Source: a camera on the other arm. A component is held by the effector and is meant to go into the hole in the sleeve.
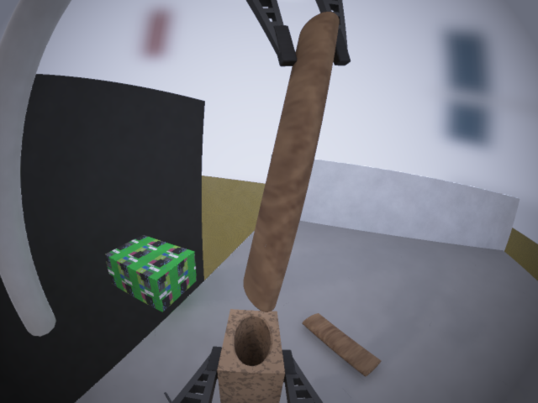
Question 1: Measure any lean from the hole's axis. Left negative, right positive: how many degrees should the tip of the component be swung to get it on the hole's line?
10°
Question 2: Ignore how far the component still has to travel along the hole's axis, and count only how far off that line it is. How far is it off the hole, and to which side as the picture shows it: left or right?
2.0 mm to the right
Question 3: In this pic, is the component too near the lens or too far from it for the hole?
Too far
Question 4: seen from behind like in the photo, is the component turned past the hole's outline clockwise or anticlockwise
anticlockwise
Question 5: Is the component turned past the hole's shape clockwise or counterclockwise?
counterclockwise
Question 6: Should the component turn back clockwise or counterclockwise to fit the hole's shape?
clockwise
